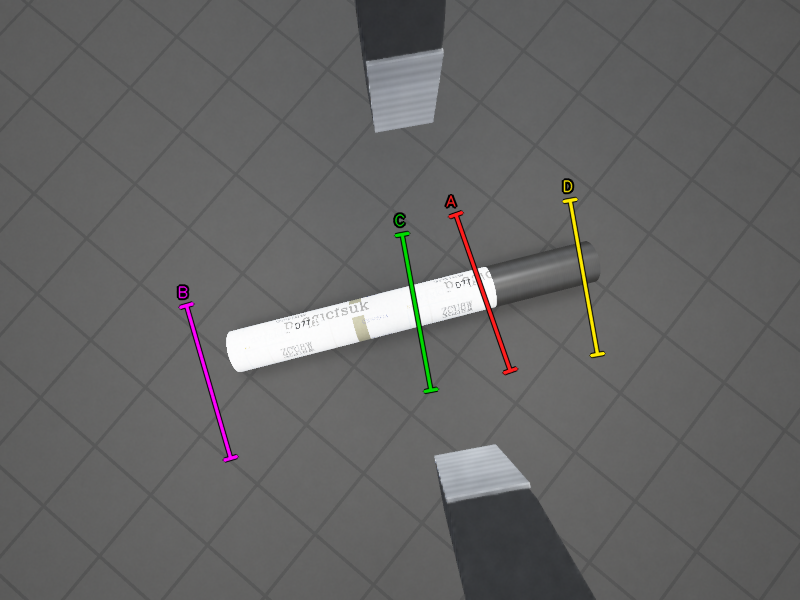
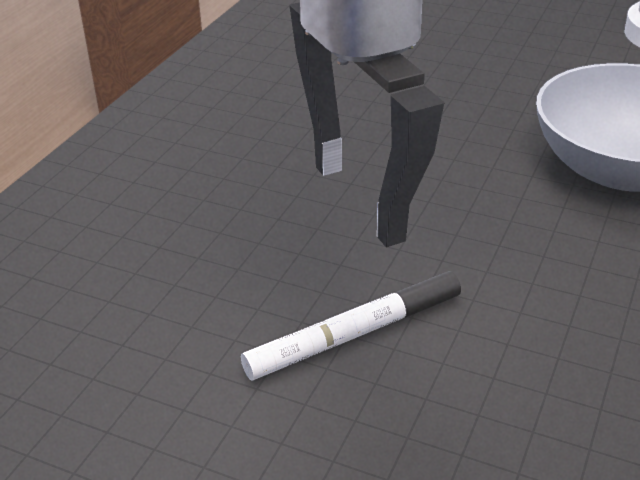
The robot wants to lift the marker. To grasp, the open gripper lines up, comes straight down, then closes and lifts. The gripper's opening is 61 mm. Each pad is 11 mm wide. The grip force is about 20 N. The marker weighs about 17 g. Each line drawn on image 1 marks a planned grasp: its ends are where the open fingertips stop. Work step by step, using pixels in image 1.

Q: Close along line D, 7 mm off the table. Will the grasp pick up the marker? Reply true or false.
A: Open fingertips: [570, 200] and [597, 354]
Way in: clear.
The fingers overlap it by 10 mm from their tips.
Width at the pads: 16 mm
Once gripped, the pads press on it head-on.
Weight: about 17 g
Center of mass: [415, 306], 67 mm horizontally from the middle of where it's gripped
The pads can hold that.
Answer: true
